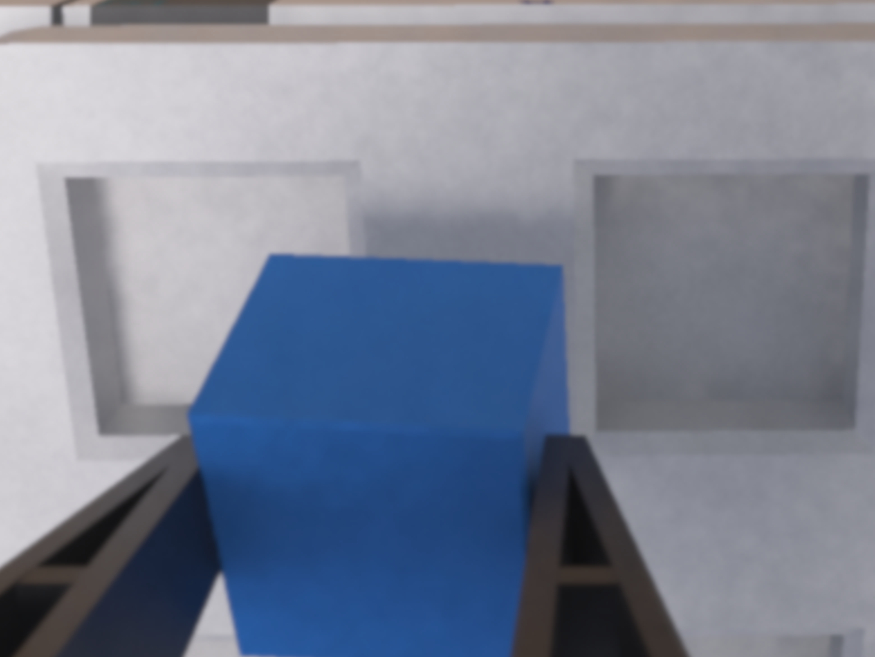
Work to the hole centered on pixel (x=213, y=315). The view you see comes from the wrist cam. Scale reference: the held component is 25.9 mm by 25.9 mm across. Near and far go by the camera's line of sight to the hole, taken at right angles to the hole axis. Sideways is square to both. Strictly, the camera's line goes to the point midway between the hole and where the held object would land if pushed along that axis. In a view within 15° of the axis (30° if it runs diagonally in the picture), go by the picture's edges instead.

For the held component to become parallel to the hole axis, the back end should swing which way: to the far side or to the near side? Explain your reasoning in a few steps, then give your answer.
Leading end at [429, 377]
20 mm back along its center line: [383, 517]
If it were straight, that would be at [406, 461]
The difference has a component of 64.6 px to the far side
At about 11.23 px/mm, that's 64.6 / 11.23 = 5.8 mm
Its back end leans asin(5.8 / 20) = 17° that way, so its leading end points to the near side
Final answer: near side

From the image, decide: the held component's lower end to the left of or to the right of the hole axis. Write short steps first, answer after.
Leading end at [429, 377], hole at [213, 315]
Gap along the axis ≈ 19.6 mm
Pushed straight in, it lands at [446, 312]
Its miss has a component of 208.0 px right
Scale that way ≈ 9.88 px/mm
Offset = 208.0 / 9.88 = 21.1 mm
Final answer: right

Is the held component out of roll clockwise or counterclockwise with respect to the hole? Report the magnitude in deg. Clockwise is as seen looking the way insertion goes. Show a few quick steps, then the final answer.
Across its leading end, its midline runs from [296, 371] to [563, 383]
Matched to the hole, that would run from [296, 371] to [563, 383]
So it's rolled about 0°
Final answer: 0°

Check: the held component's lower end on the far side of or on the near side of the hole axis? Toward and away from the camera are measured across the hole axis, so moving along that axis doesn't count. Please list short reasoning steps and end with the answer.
Leading end at [429, 377], hole at [213, 315]
Gap along the axis ≈ 19.6 mm
Pushed straight in, it lands at [446, 312]
Its miss has a component of 104.2 px to the near side
Scale that way ≈ 9.12 px/mm
Offset = 104.2 / 9.12 = 11.4 mm
Final answer: near side

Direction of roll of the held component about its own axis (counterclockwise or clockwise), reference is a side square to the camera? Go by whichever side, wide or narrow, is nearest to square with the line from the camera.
counterclockwise
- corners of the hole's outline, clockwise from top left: [58, 182], [341, 180], [358, 440], [93, 443]
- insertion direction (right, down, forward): [-0.02, -0.38, 0.93]
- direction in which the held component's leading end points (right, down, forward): [0.09, -0.61, 0.79]
